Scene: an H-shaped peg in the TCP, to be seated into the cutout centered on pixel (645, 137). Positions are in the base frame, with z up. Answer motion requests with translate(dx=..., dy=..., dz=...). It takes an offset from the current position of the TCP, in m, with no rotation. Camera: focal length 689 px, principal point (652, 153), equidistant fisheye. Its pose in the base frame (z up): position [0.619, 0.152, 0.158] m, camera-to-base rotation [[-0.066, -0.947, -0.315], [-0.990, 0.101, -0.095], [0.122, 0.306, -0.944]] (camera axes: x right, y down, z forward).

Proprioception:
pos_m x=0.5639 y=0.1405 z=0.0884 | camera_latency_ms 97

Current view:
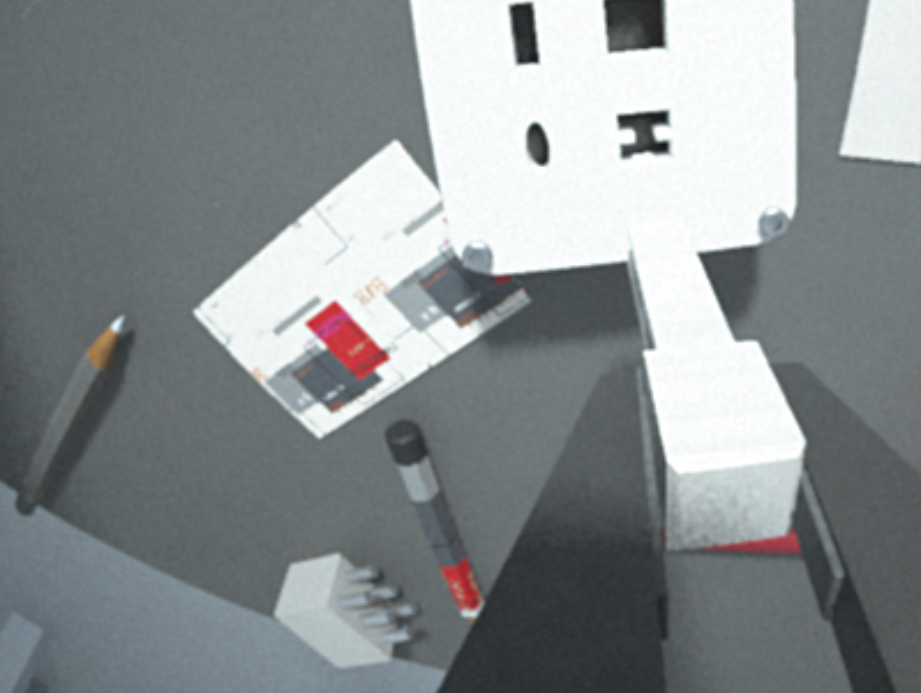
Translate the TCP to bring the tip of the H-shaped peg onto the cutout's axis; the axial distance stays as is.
translate(dx=0.0141, dy=-0.0016, dz=0.0000)
